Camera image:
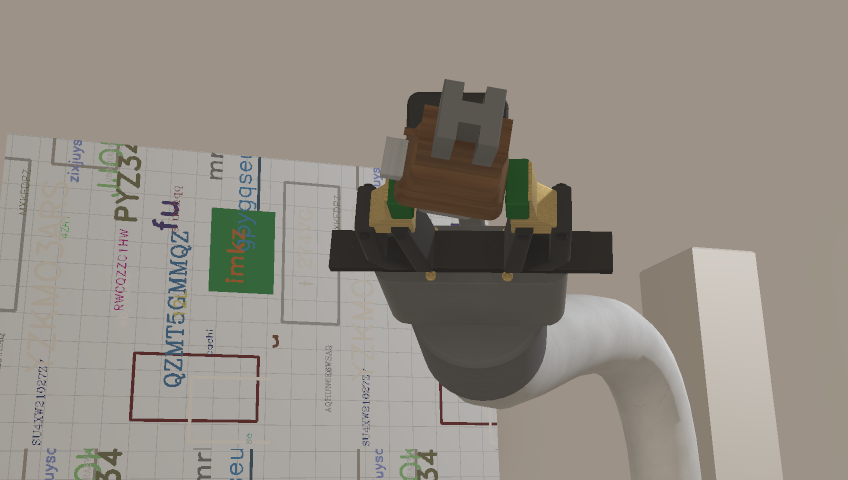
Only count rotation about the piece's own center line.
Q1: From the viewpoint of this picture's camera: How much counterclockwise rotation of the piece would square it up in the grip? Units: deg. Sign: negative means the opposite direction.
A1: 7
